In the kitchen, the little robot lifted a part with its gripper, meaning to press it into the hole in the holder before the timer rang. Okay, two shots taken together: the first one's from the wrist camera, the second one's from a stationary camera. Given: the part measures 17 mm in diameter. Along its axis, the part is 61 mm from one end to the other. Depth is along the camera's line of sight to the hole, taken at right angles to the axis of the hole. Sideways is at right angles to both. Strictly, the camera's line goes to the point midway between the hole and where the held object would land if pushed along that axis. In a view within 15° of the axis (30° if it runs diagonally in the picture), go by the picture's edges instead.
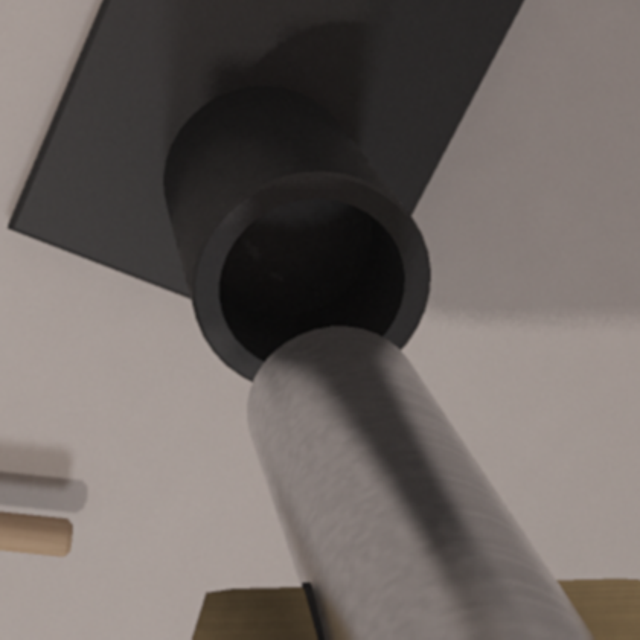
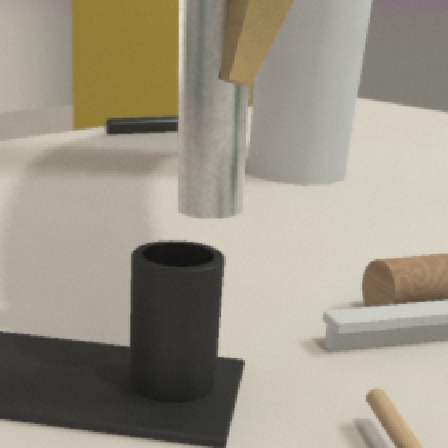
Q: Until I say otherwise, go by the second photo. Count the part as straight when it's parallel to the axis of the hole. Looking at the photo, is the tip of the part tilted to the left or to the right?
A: To the right.

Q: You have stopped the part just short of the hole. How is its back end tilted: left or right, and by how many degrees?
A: Left, 2°

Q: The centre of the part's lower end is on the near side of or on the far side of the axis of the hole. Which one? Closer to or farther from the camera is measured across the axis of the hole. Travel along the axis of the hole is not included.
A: Far side

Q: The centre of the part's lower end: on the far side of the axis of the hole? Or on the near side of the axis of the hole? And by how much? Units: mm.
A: Far side, 2.6 mm

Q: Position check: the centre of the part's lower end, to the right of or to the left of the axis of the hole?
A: Right

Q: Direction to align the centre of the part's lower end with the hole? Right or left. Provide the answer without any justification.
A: Left
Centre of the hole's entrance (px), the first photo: (311, 287)
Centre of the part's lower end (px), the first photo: (334, 409)
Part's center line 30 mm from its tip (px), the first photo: (415, 573)
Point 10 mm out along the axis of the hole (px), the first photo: (330, 325)
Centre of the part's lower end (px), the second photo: (210, 209)
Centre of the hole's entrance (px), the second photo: (178, 254)
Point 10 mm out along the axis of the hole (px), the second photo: (180, 217)
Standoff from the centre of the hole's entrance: 11.8 mm
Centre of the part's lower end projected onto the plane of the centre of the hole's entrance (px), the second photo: (207, 252)
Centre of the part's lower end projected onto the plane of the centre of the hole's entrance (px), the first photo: (312, 358)
